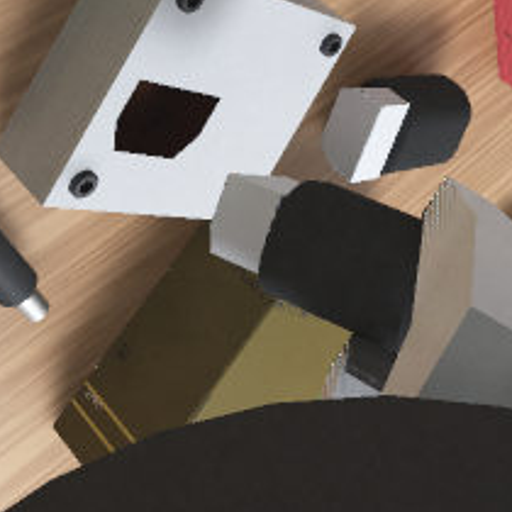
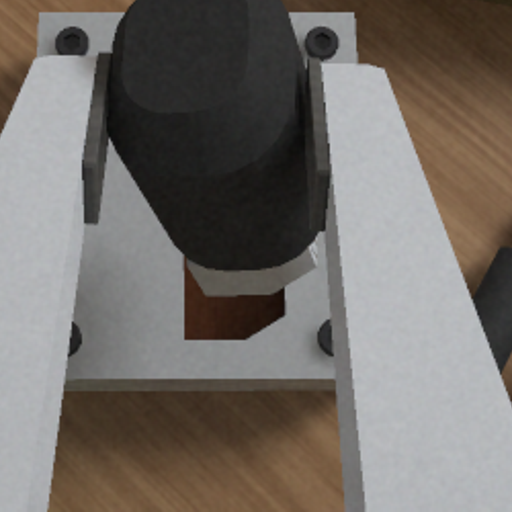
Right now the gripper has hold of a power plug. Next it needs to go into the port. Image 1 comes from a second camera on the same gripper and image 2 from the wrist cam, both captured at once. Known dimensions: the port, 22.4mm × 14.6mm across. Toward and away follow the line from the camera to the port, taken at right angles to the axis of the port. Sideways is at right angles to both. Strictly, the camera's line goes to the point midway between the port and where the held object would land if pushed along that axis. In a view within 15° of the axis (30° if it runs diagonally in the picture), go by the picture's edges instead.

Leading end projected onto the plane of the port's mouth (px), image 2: [251, 251]
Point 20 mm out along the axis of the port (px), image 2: [240, 232]
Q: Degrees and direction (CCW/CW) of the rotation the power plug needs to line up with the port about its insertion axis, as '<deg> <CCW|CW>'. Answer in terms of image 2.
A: 2.1 CCW
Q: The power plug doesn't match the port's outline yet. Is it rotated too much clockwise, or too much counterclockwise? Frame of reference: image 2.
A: It's rotated too much clockwise.
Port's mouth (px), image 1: [163, 122]
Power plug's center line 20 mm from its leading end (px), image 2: [231, 144]
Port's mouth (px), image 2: [233, 260]
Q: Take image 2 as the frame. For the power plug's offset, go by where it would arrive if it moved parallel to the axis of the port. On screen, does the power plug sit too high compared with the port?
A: Yes
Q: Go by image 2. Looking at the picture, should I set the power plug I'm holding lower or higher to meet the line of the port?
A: lower
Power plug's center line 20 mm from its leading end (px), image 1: [342, 254]
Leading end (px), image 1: [244, 212]
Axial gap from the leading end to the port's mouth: 0.026 m
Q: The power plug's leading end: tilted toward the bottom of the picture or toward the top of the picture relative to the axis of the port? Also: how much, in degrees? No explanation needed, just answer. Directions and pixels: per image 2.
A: 11.1° down
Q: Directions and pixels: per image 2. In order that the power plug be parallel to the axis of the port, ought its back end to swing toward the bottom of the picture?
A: Yes
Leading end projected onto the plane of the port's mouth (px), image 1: [161, 134]
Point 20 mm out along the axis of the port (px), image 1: [227, 180]
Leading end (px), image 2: [262, 213]
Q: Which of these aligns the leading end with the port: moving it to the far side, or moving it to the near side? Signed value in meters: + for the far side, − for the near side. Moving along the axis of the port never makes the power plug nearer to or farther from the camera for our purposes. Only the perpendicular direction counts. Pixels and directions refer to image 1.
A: -0.002
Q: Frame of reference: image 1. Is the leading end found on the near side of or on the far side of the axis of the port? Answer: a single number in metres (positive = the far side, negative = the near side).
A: 0.002
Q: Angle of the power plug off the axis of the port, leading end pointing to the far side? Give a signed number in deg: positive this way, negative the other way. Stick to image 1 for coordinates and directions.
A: -5.6
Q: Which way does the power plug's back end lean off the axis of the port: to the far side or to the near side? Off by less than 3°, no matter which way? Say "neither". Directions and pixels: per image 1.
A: Far side
